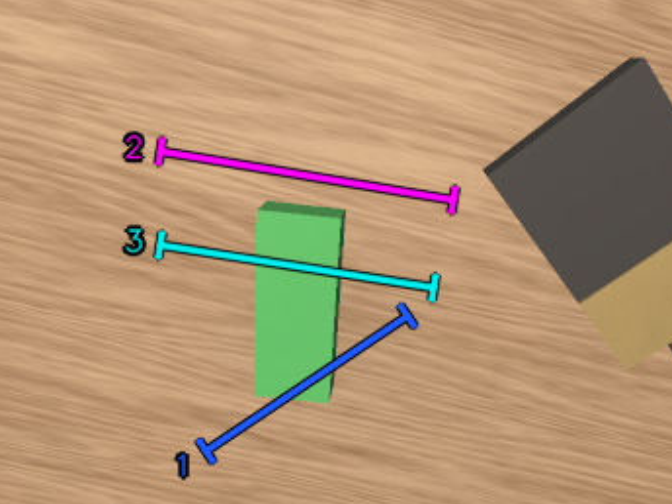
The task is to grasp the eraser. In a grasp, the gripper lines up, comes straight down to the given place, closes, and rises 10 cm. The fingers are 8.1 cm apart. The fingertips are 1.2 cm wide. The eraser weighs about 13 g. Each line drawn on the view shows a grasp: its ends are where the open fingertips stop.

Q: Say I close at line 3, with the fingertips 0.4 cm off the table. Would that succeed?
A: Yes
